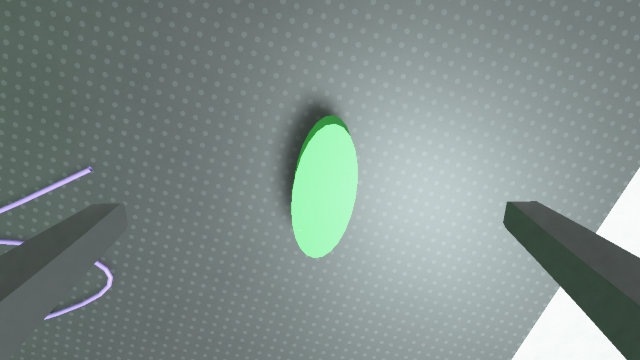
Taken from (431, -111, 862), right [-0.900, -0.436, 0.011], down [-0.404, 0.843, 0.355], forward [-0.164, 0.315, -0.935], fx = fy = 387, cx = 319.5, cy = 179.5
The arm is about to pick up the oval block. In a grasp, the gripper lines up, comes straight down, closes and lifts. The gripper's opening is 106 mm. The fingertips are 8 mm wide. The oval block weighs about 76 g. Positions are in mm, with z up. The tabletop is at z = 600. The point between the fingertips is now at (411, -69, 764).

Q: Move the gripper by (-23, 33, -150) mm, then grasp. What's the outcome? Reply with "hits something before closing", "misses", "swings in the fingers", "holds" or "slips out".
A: holds
